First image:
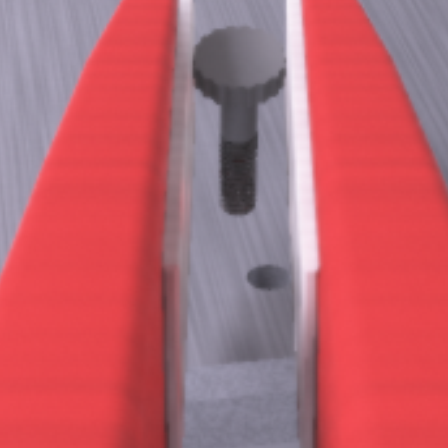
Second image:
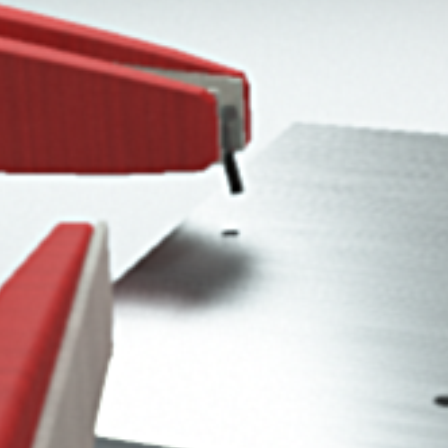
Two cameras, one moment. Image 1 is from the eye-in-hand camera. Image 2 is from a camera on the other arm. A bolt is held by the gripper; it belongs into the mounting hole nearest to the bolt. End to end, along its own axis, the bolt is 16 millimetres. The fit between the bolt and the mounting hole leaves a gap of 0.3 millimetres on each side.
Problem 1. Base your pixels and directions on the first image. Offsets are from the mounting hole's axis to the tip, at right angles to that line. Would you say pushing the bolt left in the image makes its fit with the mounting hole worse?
Yes
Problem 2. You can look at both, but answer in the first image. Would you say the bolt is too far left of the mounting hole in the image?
Yes
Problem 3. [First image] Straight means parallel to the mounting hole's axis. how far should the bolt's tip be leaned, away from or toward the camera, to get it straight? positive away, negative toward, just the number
-14°
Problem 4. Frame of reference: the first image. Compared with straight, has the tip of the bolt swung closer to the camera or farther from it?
farther
